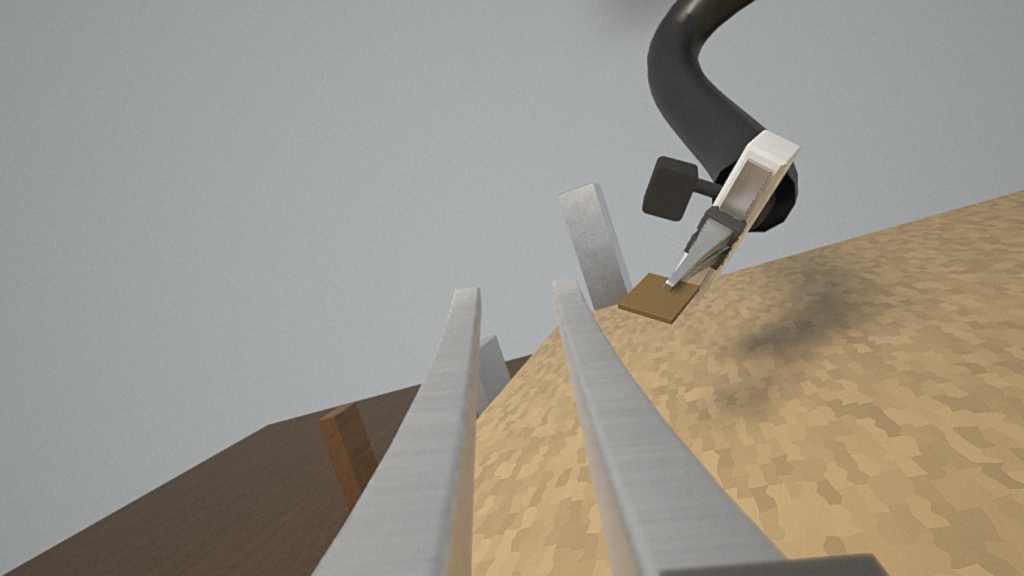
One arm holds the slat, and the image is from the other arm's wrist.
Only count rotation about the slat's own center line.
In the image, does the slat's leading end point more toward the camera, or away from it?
toward
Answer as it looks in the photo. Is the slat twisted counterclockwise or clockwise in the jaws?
counterclockwise
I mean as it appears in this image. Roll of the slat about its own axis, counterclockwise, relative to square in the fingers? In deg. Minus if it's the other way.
20
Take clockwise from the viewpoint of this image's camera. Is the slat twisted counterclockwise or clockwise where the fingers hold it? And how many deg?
20° counterclockwise
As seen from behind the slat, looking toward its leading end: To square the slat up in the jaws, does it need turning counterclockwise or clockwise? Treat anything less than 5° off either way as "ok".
counterclockwise
